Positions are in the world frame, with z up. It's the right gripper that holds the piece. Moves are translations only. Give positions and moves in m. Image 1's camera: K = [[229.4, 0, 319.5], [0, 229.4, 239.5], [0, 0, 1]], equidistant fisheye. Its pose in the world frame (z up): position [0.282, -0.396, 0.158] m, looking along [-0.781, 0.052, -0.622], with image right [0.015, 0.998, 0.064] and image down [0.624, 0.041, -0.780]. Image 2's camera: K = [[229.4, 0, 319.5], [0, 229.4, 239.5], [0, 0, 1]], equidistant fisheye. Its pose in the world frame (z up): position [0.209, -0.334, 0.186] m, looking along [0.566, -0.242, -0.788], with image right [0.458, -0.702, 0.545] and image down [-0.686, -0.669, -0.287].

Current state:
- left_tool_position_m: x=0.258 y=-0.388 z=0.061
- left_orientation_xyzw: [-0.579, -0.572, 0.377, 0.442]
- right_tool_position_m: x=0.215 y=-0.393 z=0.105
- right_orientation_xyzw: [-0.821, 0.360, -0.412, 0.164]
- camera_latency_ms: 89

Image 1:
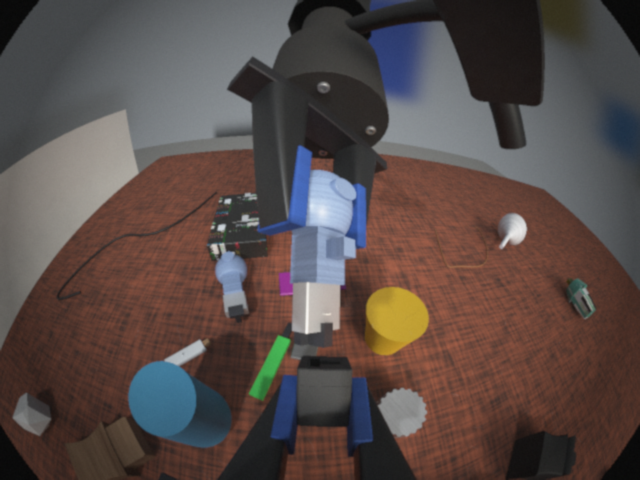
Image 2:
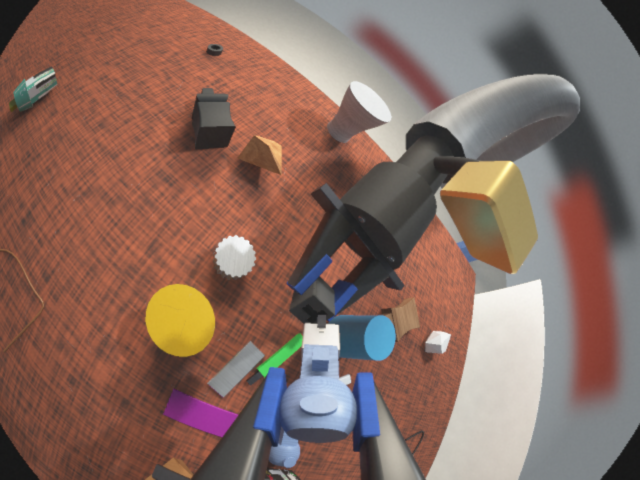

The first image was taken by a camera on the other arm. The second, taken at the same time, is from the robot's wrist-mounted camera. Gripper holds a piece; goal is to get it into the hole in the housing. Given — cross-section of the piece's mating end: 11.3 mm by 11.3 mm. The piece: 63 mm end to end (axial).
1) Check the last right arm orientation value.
[-0.821, 0.360, -0.412, 0.164]

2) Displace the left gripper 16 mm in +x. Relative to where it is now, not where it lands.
x=0.016 y=0.000 z=0.000

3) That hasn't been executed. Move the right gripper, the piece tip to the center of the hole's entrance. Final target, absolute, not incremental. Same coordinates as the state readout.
x=0.219 y=-0.389 z=0.097
